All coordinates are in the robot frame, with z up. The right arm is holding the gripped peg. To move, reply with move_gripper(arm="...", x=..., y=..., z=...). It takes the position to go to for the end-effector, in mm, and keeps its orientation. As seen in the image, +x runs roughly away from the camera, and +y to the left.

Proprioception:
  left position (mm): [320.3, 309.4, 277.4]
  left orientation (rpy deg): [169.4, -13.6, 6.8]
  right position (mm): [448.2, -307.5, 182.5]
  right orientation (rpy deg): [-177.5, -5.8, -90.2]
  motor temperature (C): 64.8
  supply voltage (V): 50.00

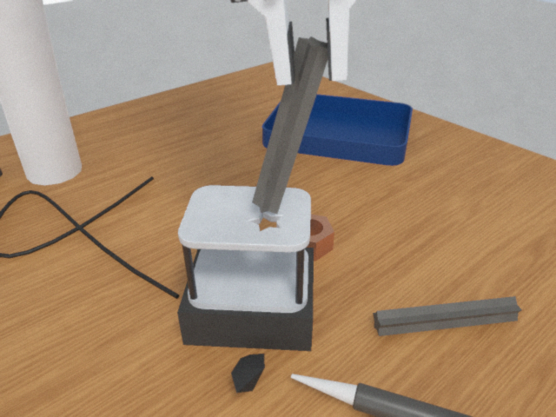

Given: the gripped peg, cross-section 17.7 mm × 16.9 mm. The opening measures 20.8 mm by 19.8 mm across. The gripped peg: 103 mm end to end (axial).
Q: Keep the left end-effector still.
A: move_gripper(arm="left", x=320.3, y=309.4, z=277.4)

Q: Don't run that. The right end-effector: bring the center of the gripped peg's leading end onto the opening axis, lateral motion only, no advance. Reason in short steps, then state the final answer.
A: Now at [448.2, -307.5, 182.5]
Move by [-2.1, -0.4, 0.0]
x: 448.2 - 2.1 = 446.1
y: -307.5 - 0.4 = -307.9
z: 182.5 + 0.0 = 182.5
Final answer: move_gripper(arm="right", x=446.1, y=-307.9, z=182.5)
